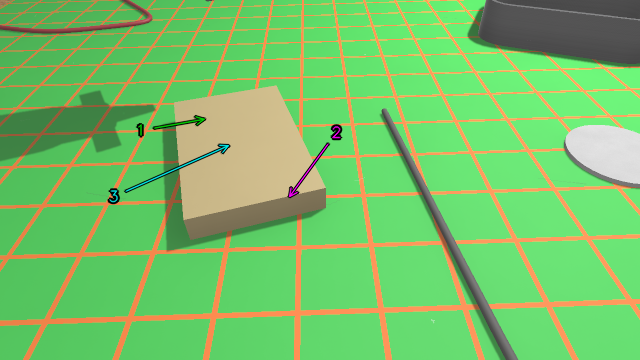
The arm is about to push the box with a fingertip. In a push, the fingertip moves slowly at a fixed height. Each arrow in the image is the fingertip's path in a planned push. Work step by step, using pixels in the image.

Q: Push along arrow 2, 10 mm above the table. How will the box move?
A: Center of mass: (241, 148)
Path: (328, 144) to (289, 196)
Looking along the push, its line passes 71 mm left of the center of mass.
Pushing on the left turns it clockwise.
Answer: It slides, and turns clockwise by about 20° (seen from above).
